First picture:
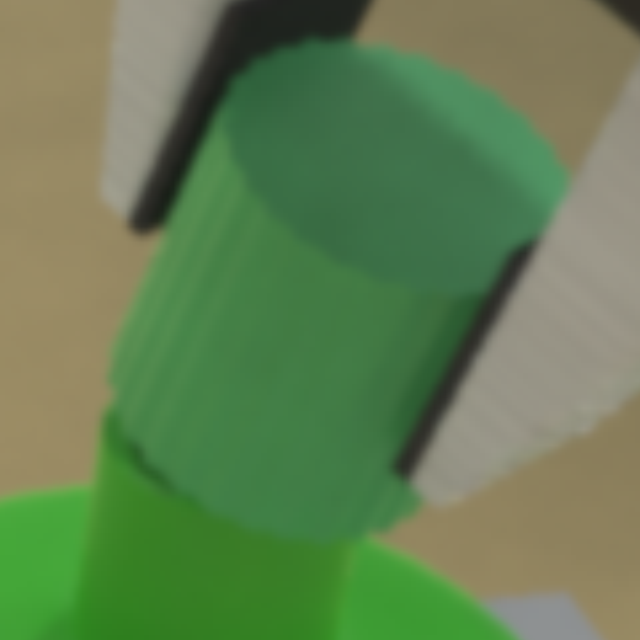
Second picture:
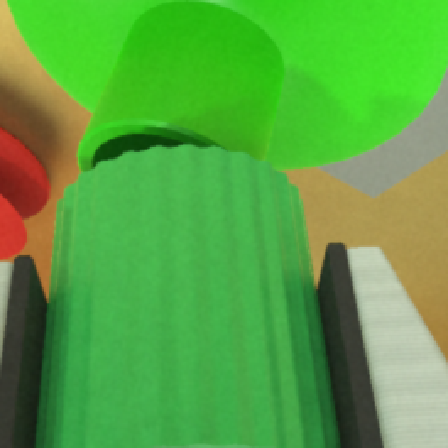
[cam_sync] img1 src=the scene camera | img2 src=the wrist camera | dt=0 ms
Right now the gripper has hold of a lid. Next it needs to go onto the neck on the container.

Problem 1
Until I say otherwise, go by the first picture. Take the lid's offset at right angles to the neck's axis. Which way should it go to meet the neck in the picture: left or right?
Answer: Left
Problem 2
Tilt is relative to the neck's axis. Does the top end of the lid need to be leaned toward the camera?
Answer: No
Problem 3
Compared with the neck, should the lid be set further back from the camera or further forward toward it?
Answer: Further back
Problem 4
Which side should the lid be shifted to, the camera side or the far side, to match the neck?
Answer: The far side, 1.6 mm.
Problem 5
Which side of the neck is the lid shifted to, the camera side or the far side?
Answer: The camera side, 1.6 mm.
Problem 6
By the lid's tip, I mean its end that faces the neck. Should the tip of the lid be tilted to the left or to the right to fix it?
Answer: The tip should be tilted to the right.
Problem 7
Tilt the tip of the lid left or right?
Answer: Right
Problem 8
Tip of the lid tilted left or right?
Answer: Left
